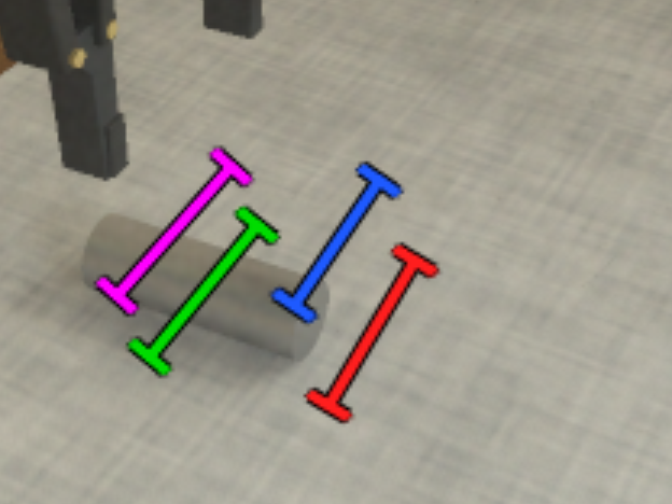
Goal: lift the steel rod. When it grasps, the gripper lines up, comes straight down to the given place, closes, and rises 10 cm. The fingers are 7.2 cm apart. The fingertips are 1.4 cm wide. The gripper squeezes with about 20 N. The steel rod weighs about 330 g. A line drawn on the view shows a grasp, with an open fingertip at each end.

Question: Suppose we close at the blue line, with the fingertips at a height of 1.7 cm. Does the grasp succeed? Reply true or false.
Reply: false
